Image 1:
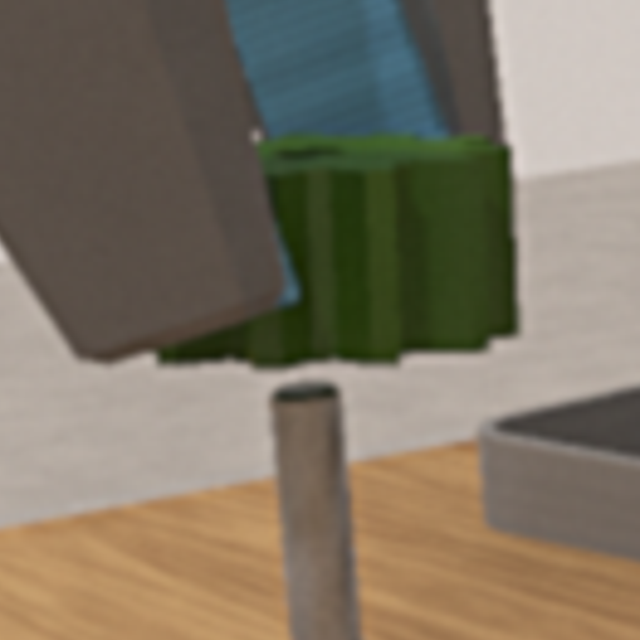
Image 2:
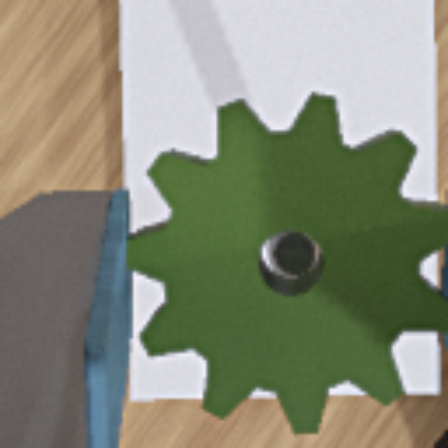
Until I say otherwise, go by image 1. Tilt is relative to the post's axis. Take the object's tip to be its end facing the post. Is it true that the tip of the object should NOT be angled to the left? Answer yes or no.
yes
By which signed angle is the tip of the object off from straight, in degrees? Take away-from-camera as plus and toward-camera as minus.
-1.9°
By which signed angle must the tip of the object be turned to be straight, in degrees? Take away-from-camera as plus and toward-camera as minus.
+1.9°
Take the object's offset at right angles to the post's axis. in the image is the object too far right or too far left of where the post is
too far right
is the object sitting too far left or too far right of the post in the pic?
too far right
